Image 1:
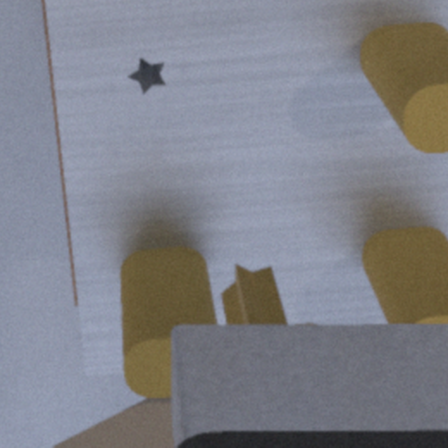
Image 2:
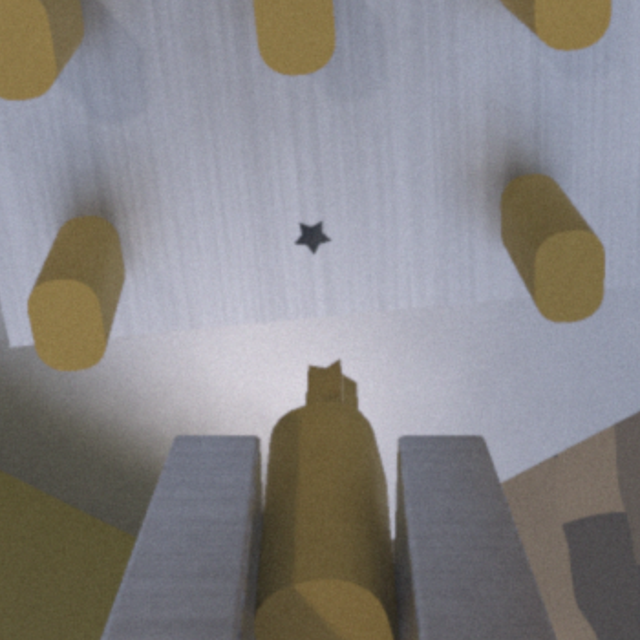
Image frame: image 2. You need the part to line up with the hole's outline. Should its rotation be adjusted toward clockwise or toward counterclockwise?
It should be adjusted toward clockwise.
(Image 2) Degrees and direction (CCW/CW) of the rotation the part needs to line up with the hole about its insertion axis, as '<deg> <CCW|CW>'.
9 CW
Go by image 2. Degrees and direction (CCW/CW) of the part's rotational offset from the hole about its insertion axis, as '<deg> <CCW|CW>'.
9 CCW
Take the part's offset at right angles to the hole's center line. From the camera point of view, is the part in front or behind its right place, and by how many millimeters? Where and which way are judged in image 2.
In front, 7.3 mm
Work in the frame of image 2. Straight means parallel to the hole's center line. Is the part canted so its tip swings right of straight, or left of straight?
Right
